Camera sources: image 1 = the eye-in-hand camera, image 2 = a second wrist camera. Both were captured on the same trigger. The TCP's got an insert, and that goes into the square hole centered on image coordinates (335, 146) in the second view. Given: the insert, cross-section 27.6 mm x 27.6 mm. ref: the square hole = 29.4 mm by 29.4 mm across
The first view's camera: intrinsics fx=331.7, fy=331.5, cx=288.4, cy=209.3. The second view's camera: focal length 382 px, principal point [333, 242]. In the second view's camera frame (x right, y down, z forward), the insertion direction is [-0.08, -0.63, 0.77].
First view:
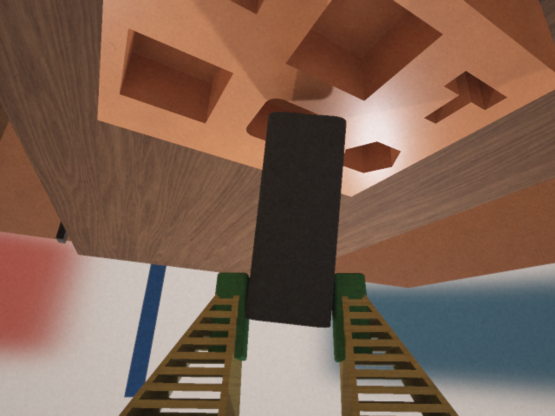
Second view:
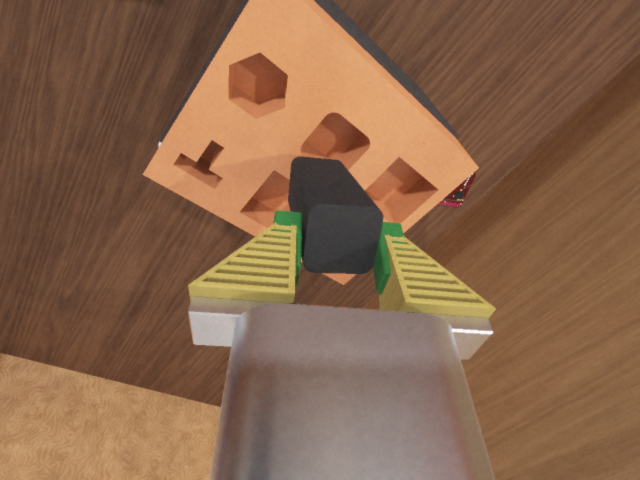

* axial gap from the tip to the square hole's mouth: 13 mm
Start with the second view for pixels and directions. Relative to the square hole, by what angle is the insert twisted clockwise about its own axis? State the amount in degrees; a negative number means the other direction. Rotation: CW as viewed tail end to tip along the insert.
-31
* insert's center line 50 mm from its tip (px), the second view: [333, 221]
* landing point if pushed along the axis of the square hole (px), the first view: [307, 102]
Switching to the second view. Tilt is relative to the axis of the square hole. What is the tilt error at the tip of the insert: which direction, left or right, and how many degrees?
Left, 7°
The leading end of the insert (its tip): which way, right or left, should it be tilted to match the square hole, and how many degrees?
Right, 7°
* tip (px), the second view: [315, 184]
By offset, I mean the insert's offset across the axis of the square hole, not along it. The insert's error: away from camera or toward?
Away from the camera.
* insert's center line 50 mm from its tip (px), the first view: [294, 262]
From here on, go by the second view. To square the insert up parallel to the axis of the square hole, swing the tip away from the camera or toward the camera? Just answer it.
toward
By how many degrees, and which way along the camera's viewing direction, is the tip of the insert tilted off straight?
12° away from the camera
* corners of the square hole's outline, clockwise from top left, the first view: [271, 94], [333, 120], [297, 151], [242, 132]
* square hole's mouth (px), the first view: [286, 126]
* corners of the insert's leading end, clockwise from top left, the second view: [291, 155], [345, 160], [337, 210], [287, 207]
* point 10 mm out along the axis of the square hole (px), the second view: [337, 155]
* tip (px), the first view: [306, 129]
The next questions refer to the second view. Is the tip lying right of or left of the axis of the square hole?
left
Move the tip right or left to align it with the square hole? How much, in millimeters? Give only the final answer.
right, 13 mm
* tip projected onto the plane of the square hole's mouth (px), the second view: [314, 172]
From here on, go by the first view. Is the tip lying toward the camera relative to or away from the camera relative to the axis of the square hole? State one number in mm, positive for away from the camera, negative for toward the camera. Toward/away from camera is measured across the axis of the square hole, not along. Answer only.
-16
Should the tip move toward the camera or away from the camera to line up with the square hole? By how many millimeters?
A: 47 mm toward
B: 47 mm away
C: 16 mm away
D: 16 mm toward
C
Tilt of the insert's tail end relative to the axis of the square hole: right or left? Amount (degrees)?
left, 3°
